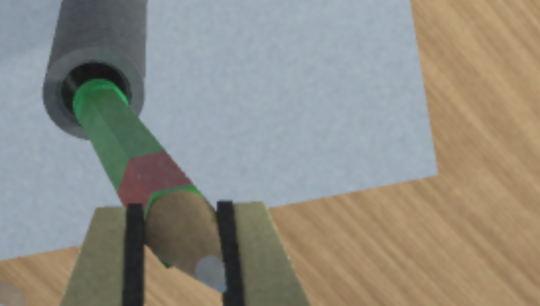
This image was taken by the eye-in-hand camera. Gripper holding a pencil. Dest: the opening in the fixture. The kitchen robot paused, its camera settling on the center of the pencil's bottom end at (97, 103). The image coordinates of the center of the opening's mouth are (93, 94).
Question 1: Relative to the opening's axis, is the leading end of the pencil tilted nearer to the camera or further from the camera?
Further
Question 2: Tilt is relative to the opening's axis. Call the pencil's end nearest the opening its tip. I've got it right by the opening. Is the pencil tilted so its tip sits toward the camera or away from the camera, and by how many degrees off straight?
Tip away from the camera, 19°
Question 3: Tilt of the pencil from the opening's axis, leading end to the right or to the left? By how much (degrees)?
Left, 7°
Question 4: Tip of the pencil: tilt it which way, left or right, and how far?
7° to the right
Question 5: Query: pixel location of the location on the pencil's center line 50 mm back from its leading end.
(134, 157)
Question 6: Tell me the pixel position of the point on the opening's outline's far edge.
(90, 123)
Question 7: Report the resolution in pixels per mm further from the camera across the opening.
5.0
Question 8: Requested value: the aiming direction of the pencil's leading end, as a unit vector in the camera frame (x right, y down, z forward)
[-0.17, -0.01, 0.99]
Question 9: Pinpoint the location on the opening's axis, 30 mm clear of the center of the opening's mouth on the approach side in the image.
(83, 180)
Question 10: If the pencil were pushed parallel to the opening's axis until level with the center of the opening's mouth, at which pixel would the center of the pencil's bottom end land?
(98, 99)
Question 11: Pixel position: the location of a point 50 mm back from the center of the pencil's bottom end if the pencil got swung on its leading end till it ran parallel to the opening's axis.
(79, 266)
